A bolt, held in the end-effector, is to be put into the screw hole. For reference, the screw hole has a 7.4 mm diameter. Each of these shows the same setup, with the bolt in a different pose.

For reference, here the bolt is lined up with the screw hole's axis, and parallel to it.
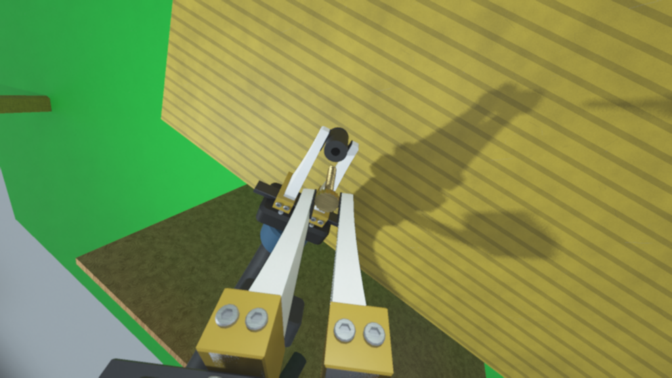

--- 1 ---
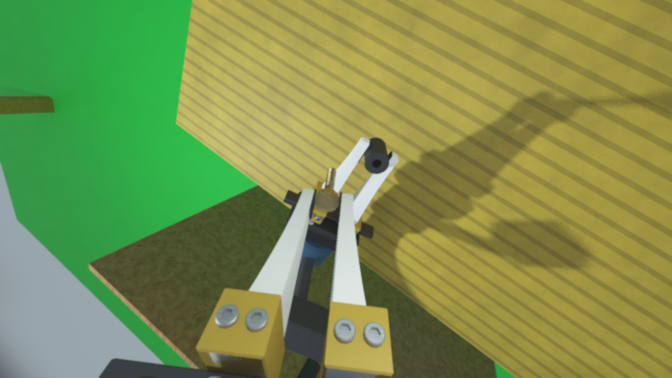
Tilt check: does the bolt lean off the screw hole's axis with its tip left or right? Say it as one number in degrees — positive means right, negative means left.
0
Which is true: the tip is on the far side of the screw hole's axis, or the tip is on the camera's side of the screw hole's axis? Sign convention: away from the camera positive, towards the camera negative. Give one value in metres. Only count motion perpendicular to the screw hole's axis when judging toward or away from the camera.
-0.005
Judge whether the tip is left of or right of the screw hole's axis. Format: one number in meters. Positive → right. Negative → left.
-0.032

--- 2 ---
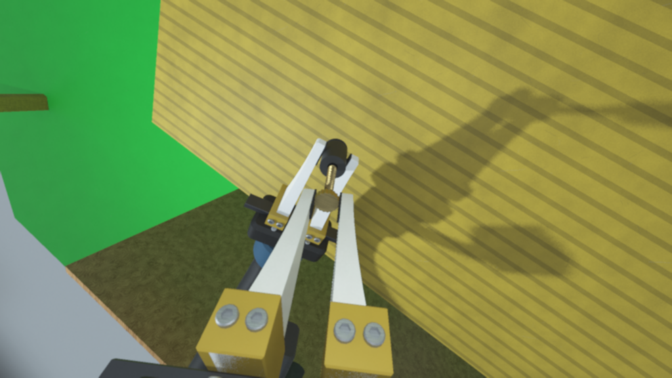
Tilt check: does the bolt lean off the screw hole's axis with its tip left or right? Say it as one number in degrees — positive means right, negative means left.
0
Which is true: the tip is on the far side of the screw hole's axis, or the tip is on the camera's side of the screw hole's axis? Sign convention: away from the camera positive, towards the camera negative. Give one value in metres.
0.000
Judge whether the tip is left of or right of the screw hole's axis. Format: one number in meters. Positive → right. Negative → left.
0.000

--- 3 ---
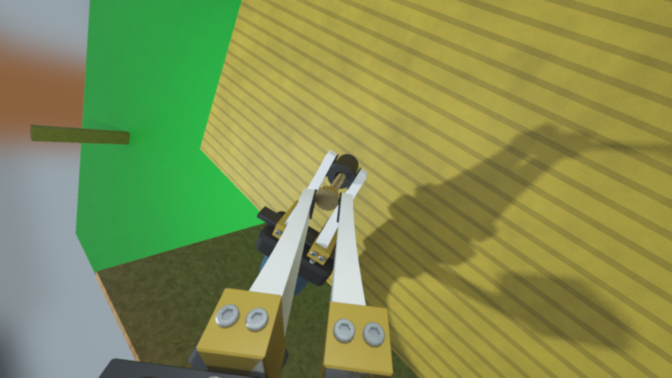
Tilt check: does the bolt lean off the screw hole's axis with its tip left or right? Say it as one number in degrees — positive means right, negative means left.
+1
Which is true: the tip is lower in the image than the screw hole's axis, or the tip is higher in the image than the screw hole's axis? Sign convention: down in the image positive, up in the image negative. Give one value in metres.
-0.001
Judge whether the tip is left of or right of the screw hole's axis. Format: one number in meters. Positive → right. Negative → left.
+0.002
